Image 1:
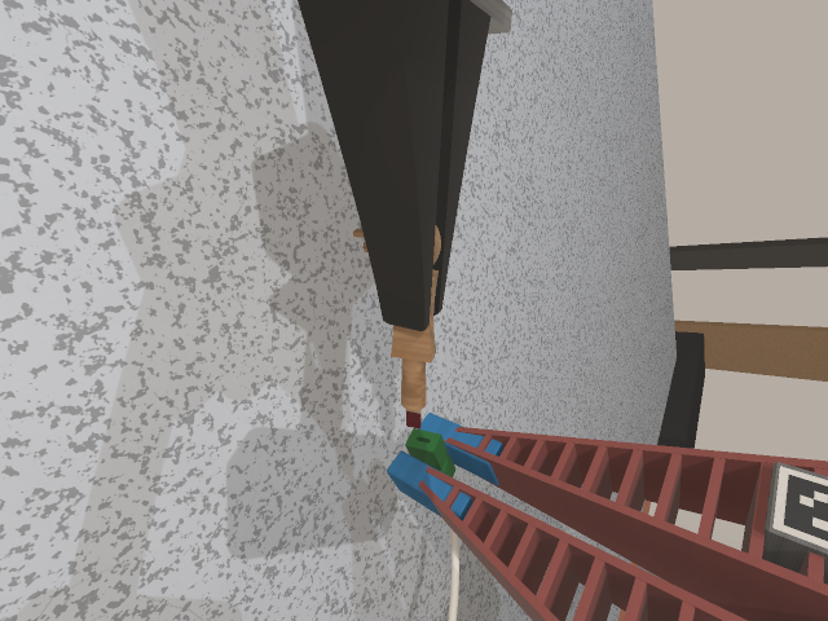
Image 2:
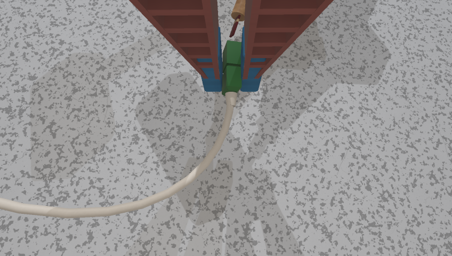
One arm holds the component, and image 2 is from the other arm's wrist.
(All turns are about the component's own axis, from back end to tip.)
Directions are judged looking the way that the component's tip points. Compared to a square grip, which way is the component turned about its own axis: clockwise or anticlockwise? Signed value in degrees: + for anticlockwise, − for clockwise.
9
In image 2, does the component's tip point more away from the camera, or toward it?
toward
